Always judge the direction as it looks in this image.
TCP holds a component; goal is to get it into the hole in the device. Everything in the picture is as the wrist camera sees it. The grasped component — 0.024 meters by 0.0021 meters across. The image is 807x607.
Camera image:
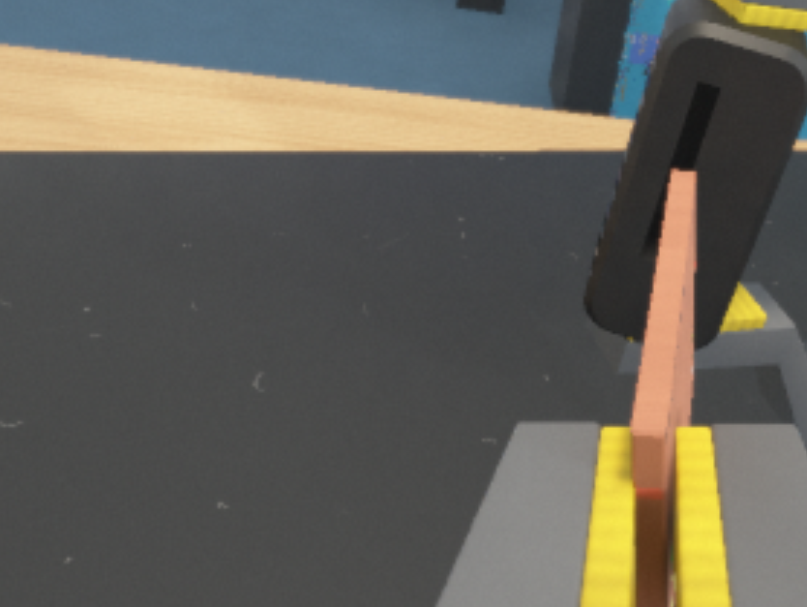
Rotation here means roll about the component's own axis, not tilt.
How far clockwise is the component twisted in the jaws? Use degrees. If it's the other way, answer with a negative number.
-1
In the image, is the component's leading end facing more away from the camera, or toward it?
Away
